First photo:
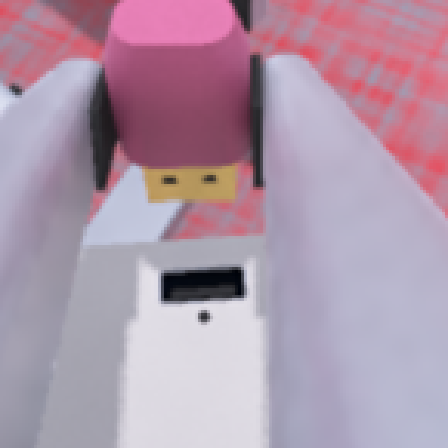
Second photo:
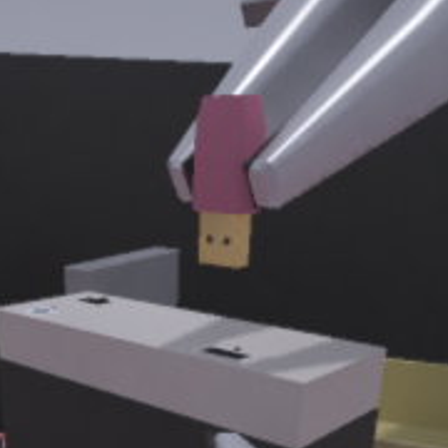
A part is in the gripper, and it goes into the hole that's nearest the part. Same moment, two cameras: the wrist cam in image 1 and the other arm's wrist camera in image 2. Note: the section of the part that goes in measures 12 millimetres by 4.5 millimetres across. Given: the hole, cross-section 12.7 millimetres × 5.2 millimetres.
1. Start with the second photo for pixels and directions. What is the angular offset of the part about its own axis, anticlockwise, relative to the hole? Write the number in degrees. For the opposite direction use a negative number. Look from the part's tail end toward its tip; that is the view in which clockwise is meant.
-3
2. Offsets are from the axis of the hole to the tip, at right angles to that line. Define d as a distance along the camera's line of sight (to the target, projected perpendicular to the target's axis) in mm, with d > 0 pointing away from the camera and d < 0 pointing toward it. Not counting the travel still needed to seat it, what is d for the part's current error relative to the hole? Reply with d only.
-2.5
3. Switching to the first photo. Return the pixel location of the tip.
(192, 188)
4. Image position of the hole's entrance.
(202, 285)
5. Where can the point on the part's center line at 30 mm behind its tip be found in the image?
(176, 51)
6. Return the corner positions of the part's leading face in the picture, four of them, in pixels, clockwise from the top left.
(149, 175), (236, 173), (236, 201), (147, 203)
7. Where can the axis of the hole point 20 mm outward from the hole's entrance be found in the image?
(194, 218)
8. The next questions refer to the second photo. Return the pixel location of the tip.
(222, 264)
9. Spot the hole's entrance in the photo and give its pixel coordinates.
(225, 353)
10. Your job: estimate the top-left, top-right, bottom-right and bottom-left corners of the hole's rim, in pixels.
(199, 350), (211, 347), (250, 355), (239, 359)
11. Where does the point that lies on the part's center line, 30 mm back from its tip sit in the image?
(229, 126)
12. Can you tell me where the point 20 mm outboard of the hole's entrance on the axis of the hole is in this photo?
(229, 274)
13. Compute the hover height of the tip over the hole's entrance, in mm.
22.9 mm
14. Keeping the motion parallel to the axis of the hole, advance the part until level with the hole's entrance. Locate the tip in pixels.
(218, 355)
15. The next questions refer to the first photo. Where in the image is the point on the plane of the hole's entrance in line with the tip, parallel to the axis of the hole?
(201, 267)
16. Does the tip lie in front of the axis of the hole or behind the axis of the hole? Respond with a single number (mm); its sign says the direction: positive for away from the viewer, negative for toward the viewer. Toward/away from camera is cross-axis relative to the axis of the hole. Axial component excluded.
3.1
